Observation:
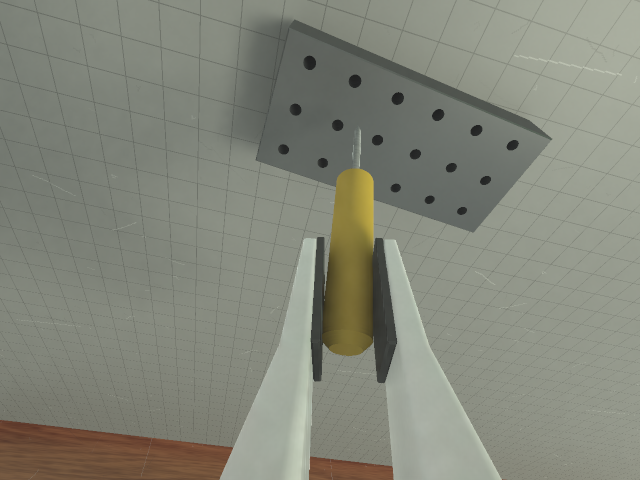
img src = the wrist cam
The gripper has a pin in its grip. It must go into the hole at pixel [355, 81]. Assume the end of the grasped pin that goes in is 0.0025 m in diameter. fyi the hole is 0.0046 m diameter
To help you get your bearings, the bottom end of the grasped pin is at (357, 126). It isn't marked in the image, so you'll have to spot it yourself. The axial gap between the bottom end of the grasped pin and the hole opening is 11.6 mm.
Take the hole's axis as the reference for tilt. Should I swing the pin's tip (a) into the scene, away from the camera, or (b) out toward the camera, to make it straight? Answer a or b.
a
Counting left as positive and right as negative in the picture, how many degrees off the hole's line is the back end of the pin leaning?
6.3°
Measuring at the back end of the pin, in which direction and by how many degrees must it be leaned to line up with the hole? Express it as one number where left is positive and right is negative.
-6.3°
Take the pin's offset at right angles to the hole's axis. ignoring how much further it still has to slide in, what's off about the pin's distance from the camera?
it's too far
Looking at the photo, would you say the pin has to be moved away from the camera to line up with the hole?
No
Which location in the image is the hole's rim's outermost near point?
(354, 74)
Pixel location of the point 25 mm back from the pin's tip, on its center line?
(355, 172)
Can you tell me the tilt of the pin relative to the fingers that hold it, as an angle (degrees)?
8.5
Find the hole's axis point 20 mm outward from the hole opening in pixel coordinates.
(357, 98)
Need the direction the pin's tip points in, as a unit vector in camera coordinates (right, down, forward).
[0.09, -0.78, 0.62]
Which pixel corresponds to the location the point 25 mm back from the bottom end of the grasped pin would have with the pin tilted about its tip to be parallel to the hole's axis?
(362, 157)
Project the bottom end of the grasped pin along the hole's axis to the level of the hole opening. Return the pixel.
(356, 114)
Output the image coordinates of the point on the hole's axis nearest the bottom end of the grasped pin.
(356, 90)
